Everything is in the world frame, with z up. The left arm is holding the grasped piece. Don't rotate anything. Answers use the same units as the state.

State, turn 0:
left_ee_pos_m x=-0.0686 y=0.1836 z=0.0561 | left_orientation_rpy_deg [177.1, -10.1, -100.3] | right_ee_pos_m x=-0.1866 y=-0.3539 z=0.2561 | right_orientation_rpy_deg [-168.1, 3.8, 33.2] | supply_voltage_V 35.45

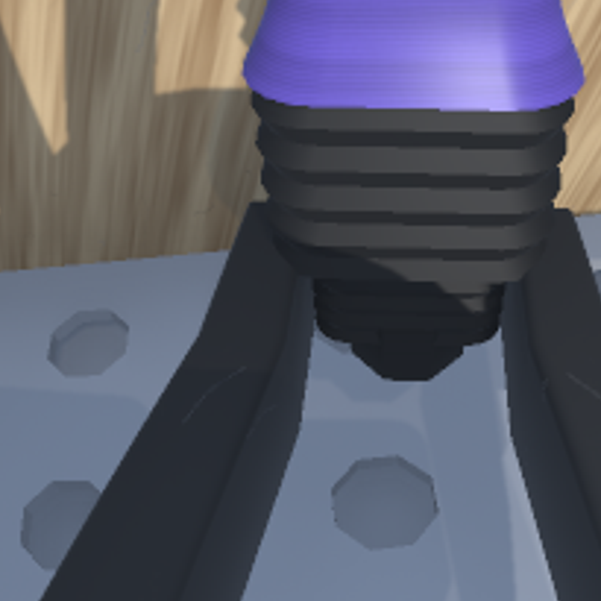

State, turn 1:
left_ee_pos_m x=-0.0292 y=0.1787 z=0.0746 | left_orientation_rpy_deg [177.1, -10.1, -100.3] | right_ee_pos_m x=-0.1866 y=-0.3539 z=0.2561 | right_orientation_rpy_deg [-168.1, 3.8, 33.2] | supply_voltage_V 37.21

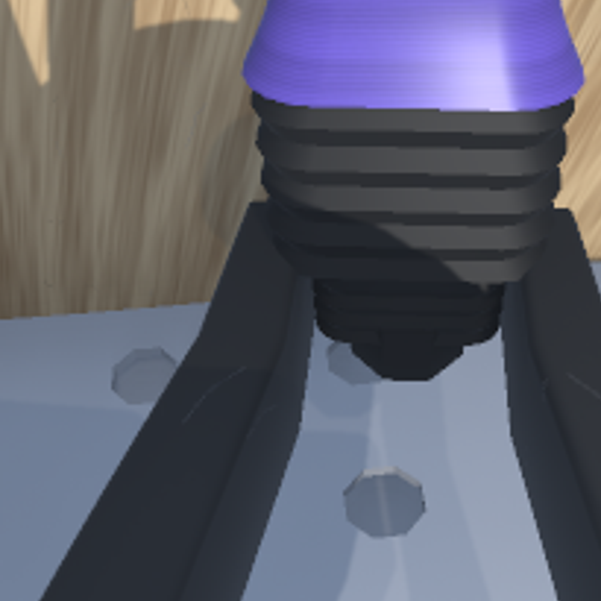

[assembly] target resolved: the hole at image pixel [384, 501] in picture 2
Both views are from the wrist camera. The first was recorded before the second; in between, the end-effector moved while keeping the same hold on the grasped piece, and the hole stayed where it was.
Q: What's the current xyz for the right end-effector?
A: x=-0.1866 y=-0.3539 z=0.2561
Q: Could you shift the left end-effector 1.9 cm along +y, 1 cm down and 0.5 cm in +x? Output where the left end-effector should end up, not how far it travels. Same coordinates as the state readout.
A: x=-0.0242 y=0.1977 z=0.0646
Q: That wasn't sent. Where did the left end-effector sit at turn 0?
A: x=-0.0686 y=0.1836 z=0.0561
